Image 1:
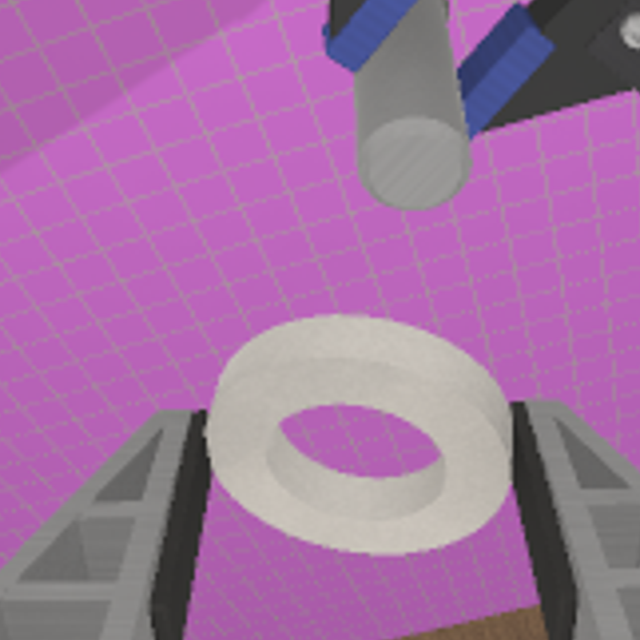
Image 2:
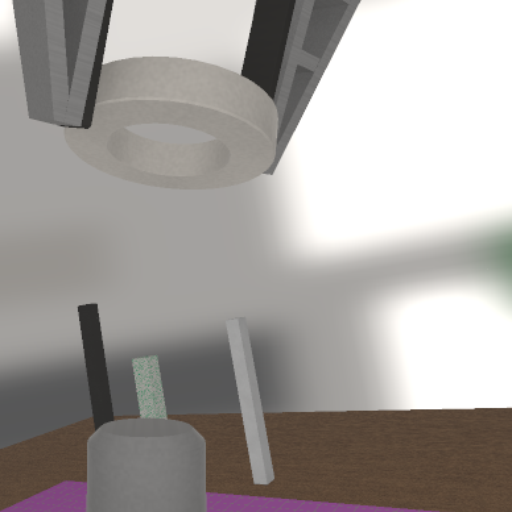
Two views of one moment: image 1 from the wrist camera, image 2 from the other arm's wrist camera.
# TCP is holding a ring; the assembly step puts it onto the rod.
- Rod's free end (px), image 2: x=146, y=426
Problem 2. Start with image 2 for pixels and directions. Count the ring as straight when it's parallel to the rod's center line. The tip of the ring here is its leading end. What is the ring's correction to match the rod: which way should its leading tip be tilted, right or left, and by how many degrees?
Right, 7 degrees
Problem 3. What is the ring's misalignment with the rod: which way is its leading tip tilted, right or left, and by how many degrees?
Left, 7 degrees
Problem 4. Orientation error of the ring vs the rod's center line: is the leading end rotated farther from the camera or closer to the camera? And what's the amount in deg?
6 degrees closer
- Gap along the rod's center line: 44 mm
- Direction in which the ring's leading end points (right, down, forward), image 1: [0.16, -0.76, 0.63]
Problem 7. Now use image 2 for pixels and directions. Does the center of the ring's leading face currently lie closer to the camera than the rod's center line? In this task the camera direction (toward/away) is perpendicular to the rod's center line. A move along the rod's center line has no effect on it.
No
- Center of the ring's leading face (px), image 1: x=363, y=422
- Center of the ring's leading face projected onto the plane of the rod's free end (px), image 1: x=357, y=200
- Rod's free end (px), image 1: x=415, y=172
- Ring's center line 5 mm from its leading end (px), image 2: x=171, y=126
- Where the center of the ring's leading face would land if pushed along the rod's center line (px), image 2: x=169, y=415
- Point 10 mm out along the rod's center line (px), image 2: x=146, y=357
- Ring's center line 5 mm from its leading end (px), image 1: x=357, y=454
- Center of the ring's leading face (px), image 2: x=168, y=152
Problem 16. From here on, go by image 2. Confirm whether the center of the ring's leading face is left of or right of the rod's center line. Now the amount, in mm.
4 mm right
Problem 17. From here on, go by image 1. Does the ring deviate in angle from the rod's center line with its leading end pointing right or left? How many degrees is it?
10 degrees right
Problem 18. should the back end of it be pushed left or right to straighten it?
right
